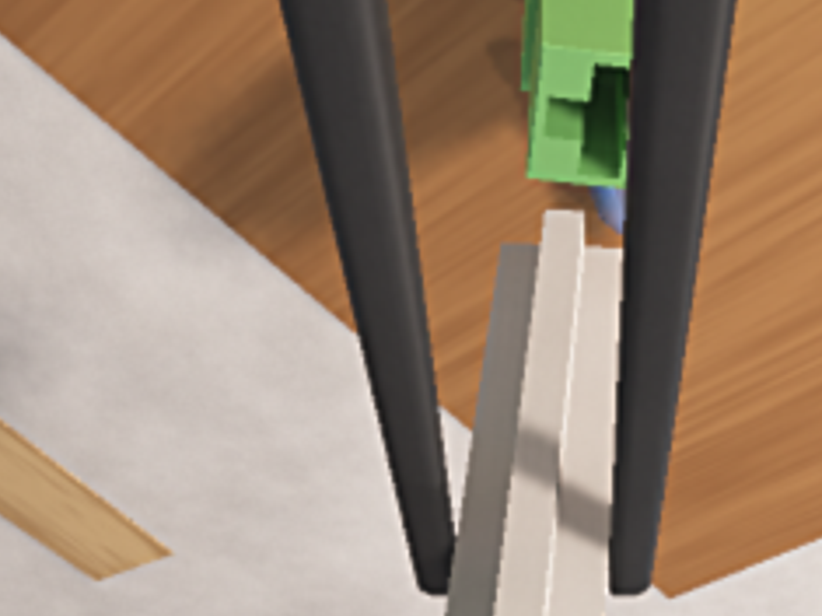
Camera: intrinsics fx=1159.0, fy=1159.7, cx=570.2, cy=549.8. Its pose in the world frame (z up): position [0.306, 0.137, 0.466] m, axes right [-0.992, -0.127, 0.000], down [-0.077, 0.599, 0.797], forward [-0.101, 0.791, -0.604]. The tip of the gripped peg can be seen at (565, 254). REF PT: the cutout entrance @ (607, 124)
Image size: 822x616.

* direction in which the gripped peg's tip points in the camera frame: [0.08, -0.85, 0.52]
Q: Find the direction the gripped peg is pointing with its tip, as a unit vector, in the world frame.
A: [-0.06, -0.10, -0.99]
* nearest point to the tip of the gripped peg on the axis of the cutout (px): (611, 257)
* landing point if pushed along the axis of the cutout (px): (566, 121)
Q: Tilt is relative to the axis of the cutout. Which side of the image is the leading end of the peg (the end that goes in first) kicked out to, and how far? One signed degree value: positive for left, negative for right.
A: -4°
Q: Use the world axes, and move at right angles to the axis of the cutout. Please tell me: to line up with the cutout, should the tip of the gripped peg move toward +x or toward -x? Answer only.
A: -x
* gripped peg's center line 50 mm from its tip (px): (540, 487)
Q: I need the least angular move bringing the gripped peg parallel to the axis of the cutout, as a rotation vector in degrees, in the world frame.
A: [6, -4, 0]
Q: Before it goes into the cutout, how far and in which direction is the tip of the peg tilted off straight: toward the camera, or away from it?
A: 5° toward the camera
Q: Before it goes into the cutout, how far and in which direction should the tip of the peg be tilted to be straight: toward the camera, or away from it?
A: 5° away from the camera
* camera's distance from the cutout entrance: 24.4 cm
